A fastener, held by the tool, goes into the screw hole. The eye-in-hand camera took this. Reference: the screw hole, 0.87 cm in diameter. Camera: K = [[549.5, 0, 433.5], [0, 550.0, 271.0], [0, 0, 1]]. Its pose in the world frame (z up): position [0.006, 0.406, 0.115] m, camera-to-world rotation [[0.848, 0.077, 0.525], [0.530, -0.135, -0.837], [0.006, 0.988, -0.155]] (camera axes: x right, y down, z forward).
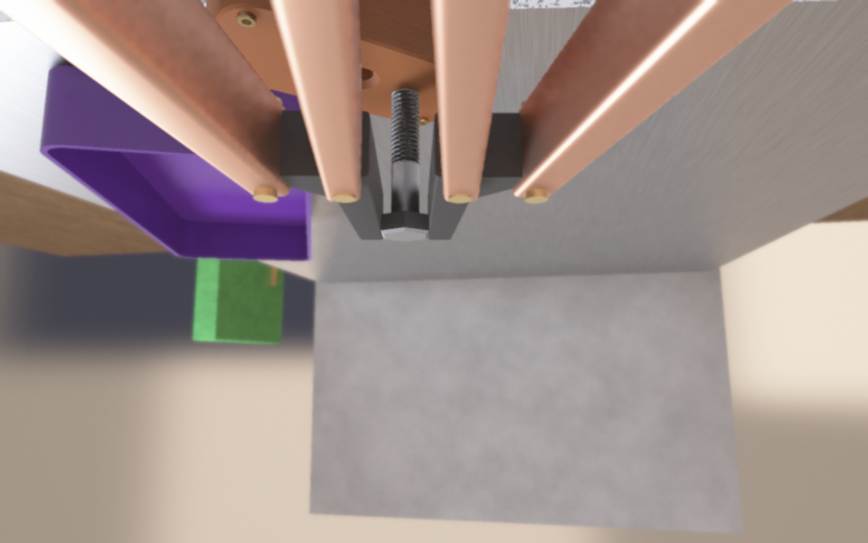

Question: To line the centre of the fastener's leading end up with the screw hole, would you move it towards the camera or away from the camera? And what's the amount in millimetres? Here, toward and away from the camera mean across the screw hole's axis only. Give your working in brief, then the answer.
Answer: Tip at [405, 94], screw hole at [357, 78]
Gap along the axis ≈ 1.4 mm
Pushed straight in, it lands at [405, 89]
Its miss has a component of 8.8 px away from the camera
Scale that way ≈ 1.8 px/mm
Offset = 8.8 / 1.8 = 4.9 mm
Answer: 4.9 mm towards
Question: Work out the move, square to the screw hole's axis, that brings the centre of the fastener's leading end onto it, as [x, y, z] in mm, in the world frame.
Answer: [-14.0, -1.4, 0.0]
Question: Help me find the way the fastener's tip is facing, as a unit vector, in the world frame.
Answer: [0.00, 0.00, -1.00]
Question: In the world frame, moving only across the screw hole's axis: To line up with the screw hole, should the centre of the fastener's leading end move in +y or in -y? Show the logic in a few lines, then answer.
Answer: Move right ≈ -13.1 mm, along [0.90, 0.44, 0.00]
Move away from the camera ≈ -4.9 mm, along [0.44, -0.90, 0.00]
y: -13.1 × 0.44 + -4.9 × -0.9 = -1.4 mm
Answer: -y
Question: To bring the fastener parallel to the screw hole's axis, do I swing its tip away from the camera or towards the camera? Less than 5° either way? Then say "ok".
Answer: ok
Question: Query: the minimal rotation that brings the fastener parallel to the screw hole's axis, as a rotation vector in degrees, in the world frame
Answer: [0, 0, 0]
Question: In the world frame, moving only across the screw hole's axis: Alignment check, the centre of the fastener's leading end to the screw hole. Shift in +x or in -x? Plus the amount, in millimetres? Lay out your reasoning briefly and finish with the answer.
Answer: Move right ≈ -13.1 mm, along [0.90, 0.44, 0.00]
Move away from the camera ≈ -4.9 mm, along [0.44, -0.90, 0.00]
x: -13.1 × 0.9 + -4.9 × 0.44 = -13.9 mm
Answer: 13.9 mm -x
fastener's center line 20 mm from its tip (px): [405, 163]
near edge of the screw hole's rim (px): [356, 70]
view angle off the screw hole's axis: 62°
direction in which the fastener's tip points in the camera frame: [-0.01, -0.99, 0.16]
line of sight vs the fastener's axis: 63°
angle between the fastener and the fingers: 92°
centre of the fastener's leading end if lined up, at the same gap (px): [357, 83]
